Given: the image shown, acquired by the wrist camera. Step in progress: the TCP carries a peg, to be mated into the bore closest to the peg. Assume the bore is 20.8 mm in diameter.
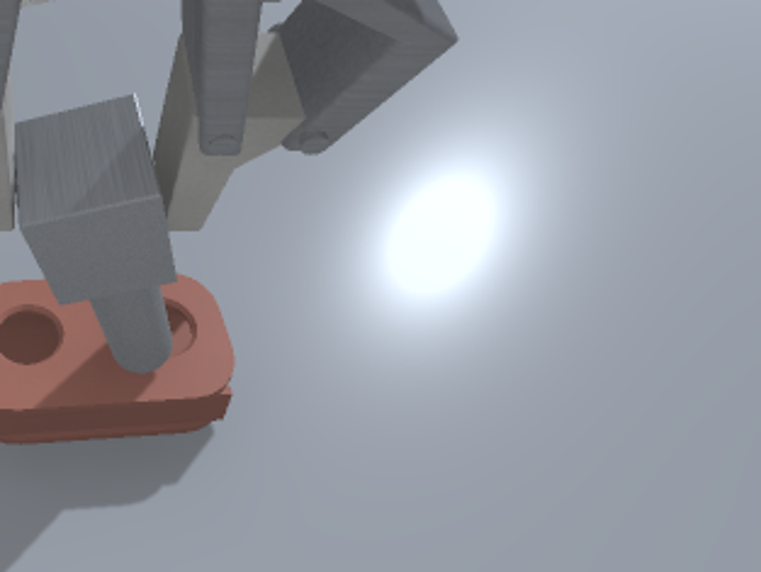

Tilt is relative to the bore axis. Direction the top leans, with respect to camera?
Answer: Toward the camera.
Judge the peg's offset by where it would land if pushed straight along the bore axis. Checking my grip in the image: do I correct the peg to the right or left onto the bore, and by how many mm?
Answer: Right, 5 mm
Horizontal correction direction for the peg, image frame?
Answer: right
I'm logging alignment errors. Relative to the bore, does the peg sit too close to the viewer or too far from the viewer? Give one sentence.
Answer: It sits too close to the viewer.
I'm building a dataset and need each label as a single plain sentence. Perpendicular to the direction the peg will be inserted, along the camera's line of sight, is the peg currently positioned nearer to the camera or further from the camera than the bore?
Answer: It is positioned nearer to the camera.
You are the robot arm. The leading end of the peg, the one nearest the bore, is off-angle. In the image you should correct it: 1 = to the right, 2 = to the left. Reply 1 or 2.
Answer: 2
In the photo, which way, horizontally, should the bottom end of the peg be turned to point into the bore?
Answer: Left
